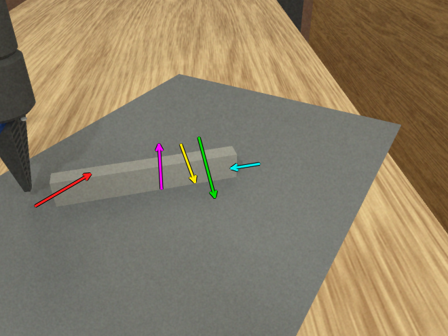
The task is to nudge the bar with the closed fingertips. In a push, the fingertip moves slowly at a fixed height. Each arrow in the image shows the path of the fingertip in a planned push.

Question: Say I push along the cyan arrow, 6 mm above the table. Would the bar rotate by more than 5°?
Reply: No.
